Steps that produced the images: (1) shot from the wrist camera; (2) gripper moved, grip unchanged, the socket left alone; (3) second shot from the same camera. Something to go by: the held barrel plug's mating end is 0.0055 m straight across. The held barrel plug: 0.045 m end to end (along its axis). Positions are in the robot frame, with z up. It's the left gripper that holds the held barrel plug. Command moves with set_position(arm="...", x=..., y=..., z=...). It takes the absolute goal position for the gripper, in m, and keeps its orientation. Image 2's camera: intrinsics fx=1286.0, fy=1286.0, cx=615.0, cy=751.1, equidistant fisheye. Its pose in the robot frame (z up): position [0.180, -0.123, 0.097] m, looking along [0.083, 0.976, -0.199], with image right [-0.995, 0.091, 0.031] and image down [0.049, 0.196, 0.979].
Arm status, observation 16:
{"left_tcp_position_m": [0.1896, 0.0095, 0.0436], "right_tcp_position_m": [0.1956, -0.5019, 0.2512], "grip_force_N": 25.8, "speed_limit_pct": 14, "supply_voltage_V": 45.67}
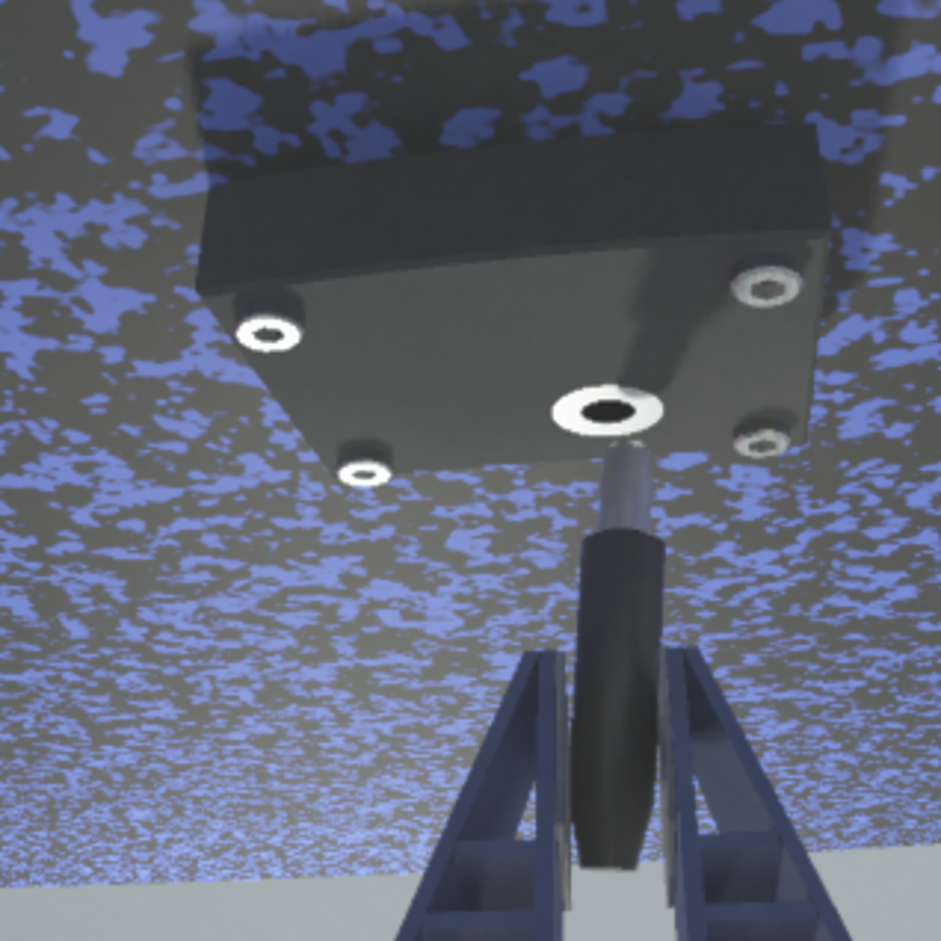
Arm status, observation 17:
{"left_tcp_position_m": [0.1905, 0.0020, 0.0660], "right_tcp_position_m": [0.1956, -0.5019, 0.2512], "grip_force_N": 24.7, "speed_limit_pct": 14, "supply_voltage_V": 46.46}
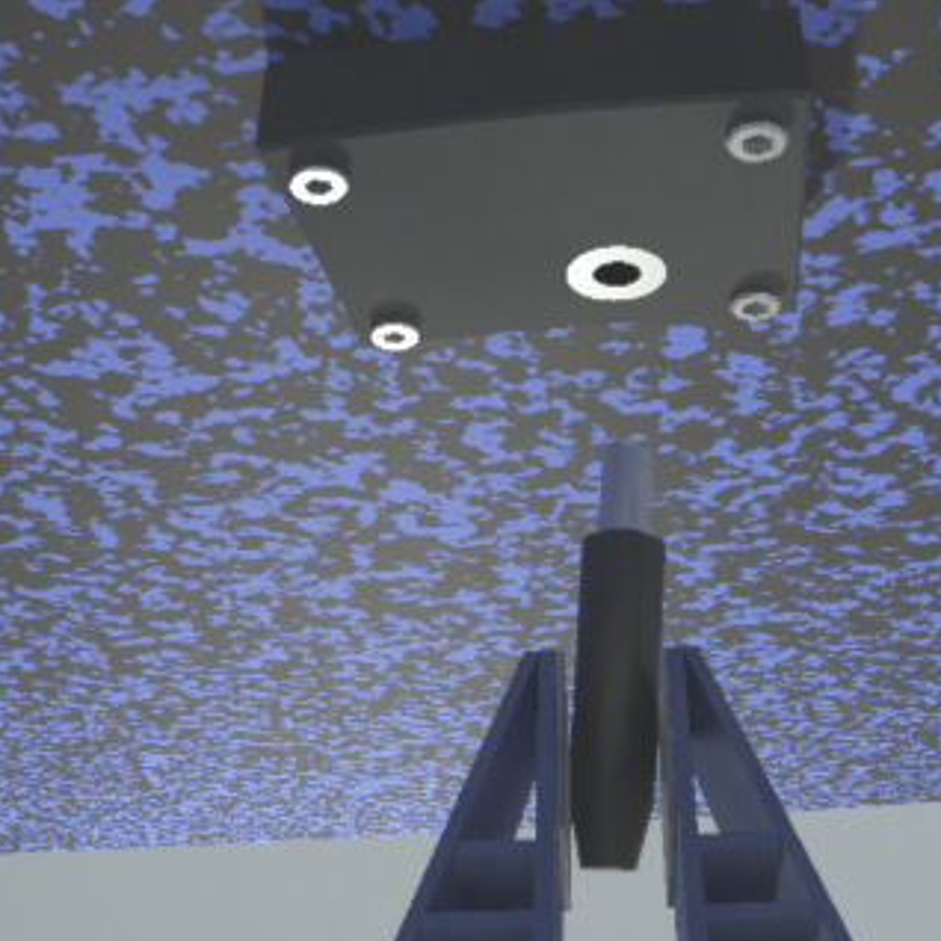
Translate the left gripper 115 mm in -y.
set_position(arm="left", x=0.1905, y=-0.1130, z=0.0660)
